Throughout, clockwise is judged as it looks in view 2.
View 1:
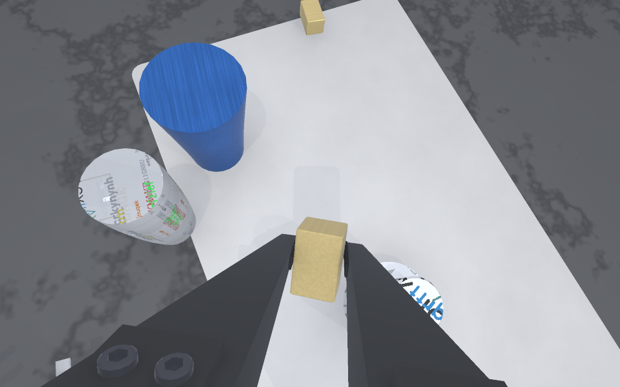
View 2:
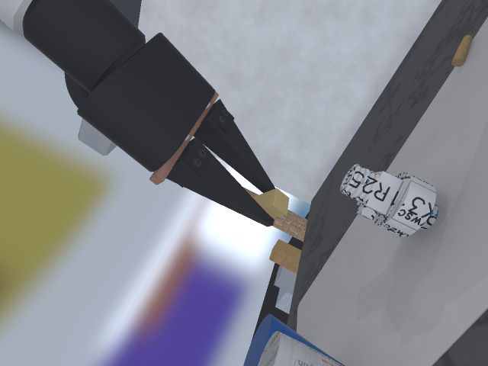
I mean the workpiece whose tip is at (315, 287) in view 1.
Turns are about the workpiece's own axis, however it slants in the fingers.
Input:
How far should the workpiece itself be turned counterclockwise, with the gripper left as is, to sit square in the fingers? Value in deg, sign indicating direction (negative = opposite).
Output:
-8
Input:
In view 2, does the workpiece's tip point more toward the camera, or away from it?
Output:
Toward
